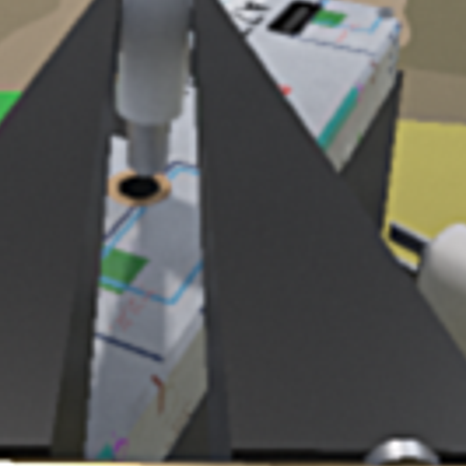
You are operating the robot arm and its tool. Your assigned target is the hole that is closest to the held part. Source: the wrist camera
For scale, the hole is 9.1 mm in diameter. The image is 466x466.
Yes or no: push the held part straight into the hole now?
No. Swing the held part's upper end 3° to the left, pivoting on its bottom. Shift the held part 2 mm to the left and 1 mm away from the viewer. Then guide it straight in.

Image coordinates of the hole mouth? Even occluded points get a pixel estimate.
(138, 187)

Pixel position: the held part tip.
(146, 169)

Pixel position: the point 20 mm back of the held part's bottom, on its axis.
(152, 80)

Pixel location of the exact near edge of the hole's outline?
(138, 200)

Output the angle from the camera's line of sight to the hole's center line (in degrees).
55

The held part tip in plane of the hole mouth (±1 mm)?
No

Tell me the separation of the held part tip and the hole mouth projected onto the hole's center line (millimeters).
5

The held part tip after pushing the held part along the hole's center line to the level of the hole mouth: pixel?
(146, 189)
